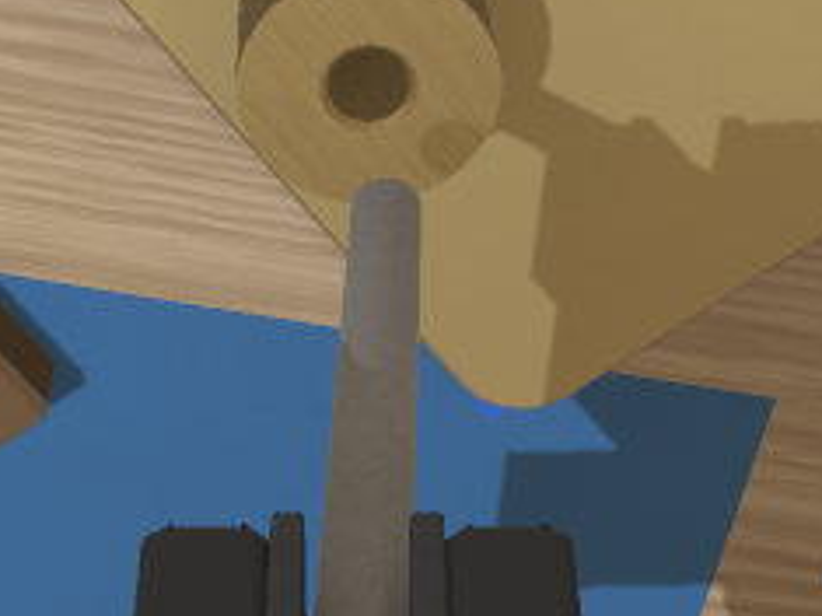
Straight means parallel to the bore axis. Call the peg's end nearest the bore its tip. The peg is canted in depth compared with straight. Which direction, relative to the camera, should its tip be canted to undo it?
Toward the camera
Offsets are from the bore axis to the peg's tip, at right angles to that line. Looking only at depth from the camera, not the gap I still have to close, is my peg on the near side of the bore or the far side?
It's on the far side.
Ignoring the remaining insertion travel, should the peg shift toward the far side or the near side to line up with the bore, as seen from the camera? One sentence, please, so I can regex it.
It should shift toward the near side.
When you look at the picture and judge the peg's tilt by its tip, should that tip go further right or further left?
The tip should go further left.
